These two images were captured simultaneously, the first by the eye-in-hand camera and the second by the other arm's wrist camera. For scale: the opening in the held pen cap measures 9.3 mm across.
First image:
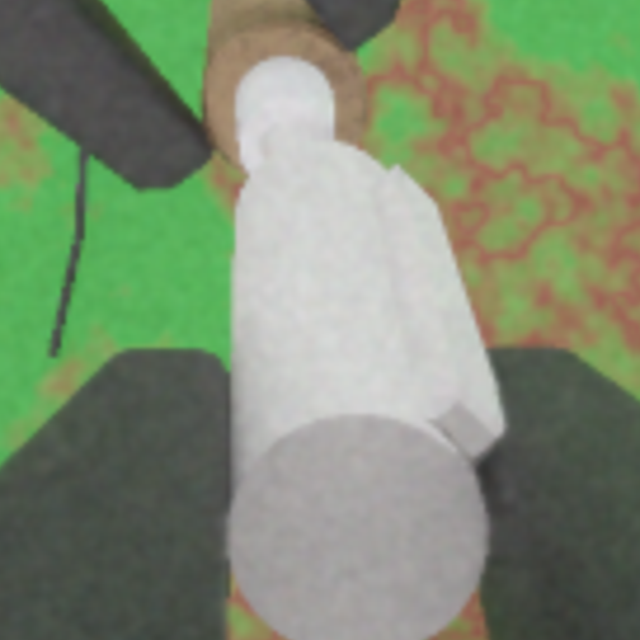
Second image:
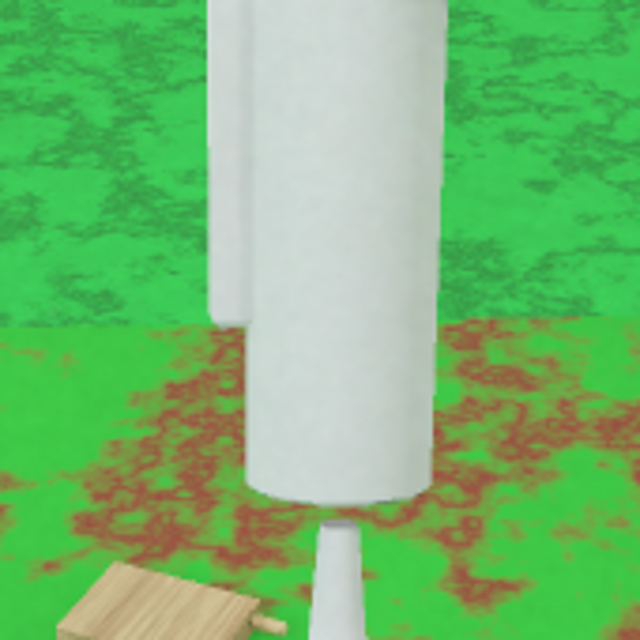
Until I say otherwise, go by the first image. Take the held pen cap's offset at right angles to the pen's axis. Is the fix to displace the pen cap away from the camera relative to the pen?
No
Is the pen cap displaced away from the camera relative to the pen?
Yes
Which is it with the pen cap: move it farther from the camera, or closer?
Move it closer to the camera, 3 mm.
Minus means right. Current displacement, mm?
-2 mm
